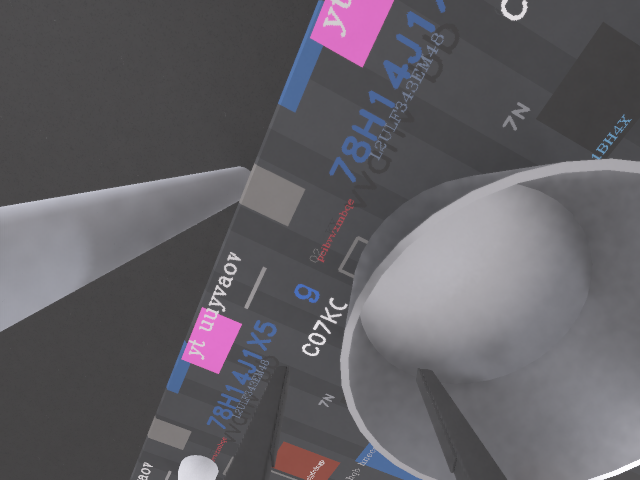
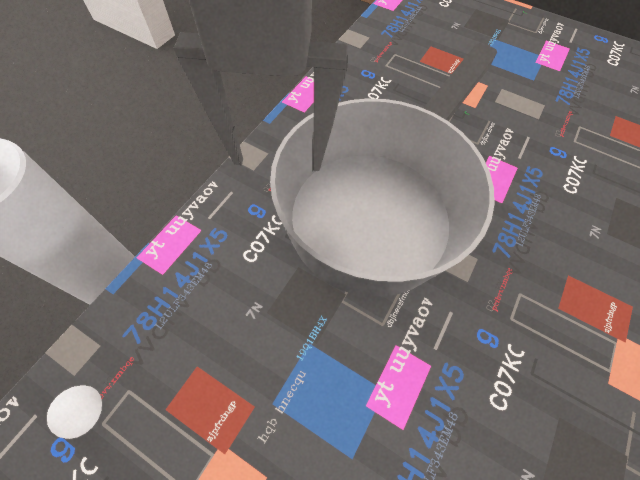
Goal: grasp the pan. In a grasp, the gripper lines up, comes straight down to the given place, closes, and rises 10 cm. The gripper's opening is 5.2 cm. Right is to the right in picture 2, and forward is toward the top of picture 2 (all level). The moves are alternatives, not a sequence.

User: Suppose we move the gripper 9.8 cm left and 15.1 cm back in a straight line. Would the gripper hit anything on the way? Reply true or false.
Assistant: false

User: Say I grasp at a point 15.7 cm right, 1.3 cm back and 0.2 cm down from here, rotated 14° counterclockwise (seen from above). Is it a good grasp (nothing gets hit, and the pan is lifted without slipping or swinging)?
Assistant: No
